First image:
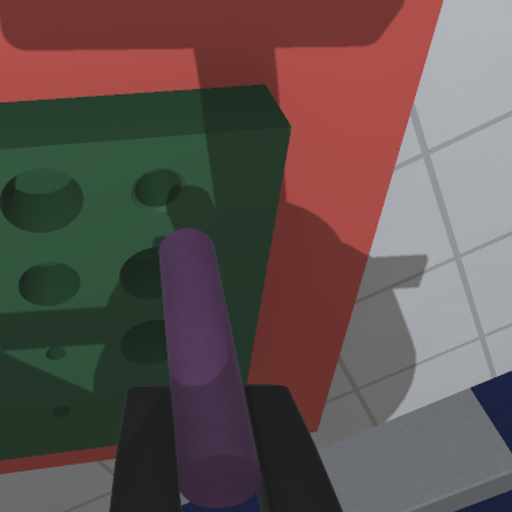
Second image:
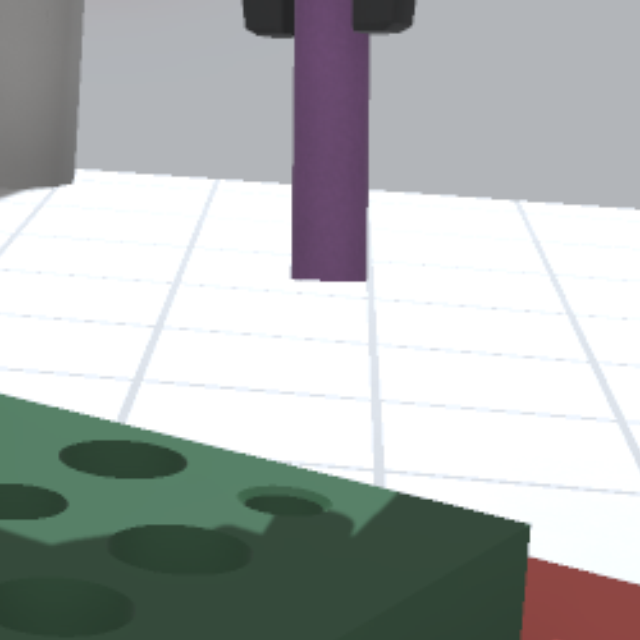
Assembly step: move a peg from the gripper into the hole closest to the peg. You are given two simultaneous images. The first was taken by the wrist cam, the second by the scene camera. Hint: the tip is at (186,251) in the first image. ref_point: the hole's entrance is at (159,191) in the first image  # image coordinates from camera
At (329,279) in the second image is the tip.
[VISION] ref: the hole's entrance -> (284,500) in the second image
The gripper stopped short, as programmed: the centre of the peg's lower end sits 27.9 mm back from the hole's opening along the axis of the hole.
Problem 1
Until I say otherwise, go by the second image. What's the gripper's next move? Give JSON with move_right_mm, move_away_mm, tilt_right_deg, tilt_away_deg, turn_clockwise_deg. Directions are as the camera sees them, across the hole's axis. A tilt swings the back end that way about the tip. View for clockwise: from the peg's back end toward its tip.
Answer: {"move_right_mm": -3.7, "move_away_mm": -7.8, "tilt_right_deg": 3, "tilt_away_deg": -10, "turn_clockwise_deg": 0}
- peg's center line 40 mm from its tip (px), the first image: (214,442)
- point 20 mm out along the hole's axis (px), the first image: (177,255)
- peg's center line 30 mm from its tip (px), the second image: (331,50)
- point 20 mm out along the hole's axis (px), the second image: (294,350)
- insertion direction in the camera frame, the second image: [-0.05, 0.99, 0.15]
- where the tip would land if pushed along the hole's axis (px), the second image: (314,485)
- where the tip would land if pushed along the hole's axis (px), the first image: (158,159)
